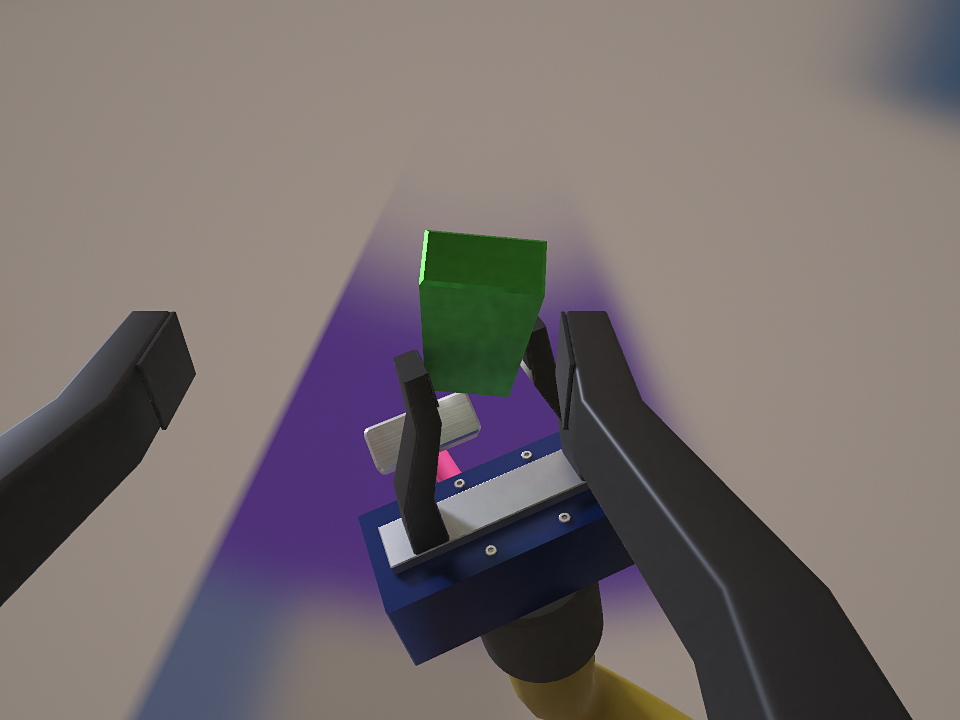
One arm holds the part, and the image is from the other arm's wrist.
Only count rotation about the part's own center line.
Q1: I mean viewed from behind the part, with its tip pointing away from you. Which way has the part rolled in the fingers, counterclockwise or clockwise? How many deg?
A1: 27.3° counterclockwise

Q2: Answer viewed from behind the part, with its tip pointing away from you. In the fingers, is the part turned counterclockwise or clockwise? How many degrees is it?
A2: 27.3° counterclockwise

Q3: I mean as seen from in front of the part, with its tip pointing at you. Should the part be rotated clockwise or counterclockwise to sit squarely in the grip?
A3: counterclockwise

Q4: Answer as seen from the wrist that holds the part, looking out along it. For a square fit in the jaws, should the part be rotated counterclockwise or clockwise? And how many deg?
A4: 27.3° clockwise
